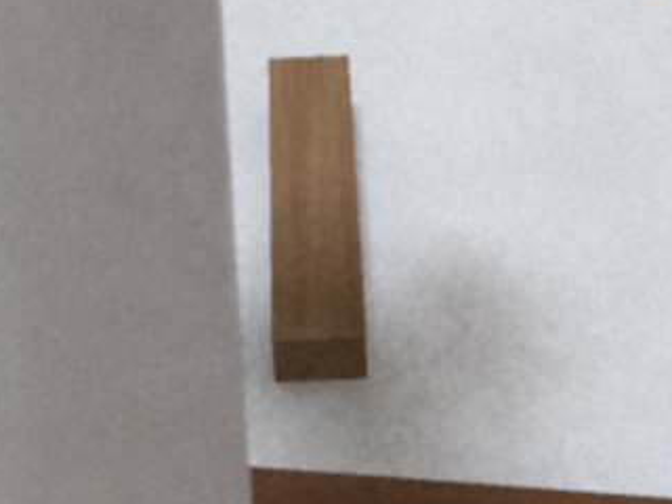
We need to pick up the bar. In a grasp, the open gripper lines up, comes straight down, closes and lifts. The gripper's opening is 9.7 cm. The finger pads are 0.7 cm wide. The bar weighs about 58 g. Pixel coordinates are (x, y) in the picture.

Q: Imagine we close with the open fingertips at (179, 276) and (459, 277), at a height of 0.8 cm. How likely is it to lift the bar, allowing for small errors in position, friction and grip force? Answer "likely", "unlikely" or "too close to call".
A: likely
